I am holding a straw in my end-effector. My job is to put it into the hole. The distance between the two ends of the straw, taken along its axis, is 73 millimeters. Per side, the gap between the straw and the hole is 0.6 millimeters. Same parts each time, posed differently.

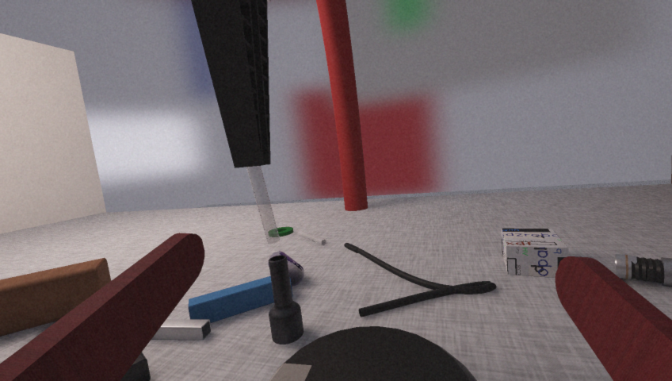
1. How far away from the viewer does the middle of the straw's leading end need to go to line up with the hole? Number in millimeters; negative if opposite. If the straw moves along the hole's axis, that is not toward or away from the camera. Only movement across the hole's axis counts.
+2.1

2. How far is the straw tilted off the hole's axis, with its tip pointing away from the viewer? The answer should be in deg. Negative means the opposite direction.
+6.7

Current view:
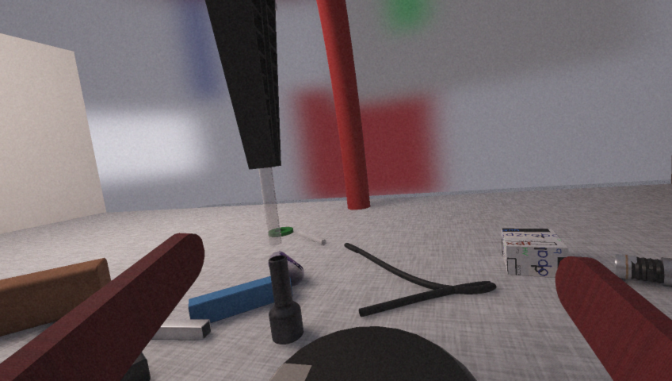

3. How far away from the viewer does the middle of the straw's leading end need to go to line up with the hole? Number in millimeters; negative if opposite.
0.0

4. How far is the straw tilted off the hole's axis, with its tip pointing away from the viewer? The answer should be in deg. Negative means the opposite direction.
0.0

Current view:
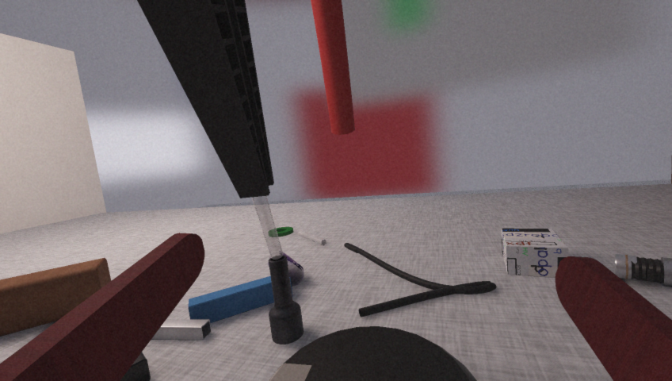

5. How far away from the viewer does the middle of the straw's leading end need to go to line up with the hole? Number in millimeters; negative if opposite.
+0.4

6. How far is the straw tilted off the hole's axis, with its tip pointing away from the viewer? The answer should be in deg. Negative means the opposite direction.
+22.7

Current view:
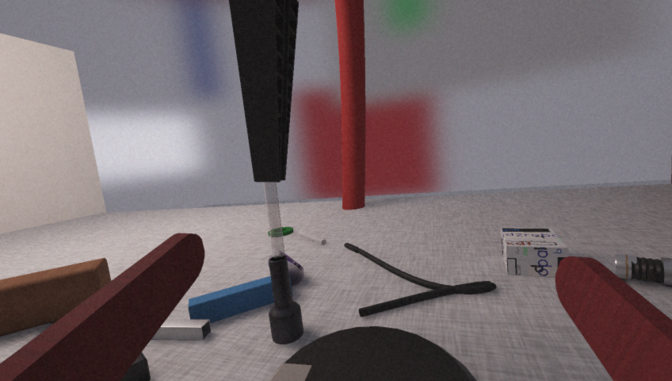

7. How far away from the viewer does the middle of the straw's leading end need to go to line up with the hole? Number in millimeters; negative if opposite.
-1.9

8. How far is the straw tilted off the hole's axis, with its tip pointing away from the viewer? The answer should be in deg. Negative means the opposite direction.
-4.0

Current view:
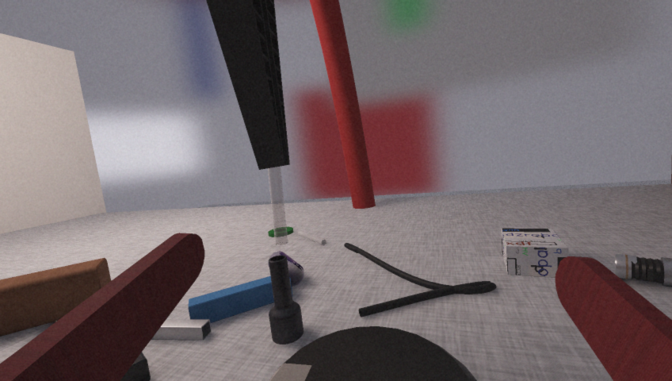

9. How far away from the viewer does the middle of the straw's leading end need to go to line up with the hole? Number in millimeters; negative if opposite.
+1.4

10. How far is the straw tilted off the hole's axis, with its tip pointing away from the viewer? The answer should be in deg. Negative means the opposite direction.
-5.4

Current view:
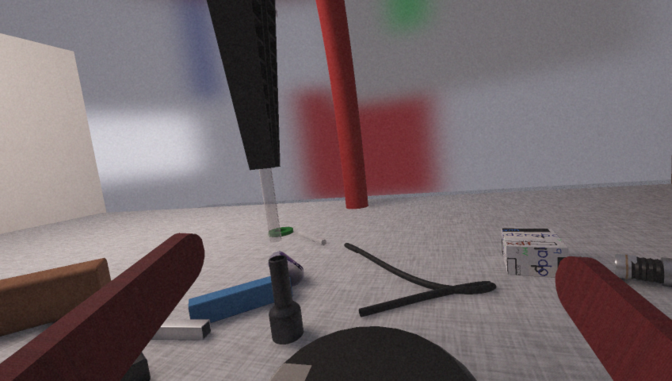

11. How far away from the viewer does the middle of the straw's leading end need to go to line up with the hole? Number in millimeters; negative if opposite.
-9.6

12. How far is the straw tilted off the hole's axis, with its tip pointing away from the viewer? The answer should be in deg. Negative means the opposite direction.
-0.2
